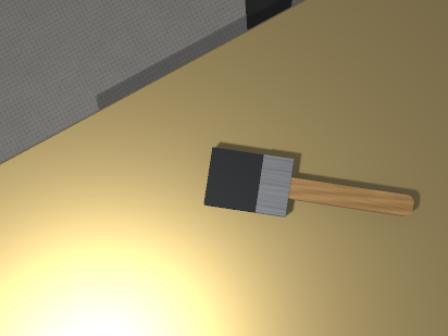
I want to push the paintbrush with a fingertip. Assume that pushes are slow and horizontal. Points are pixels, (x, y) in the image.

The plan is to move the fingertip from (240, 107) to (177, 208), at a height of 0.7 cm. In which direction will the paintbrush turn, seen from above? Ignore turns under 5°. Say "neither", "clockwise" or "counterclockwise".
counterclockwise
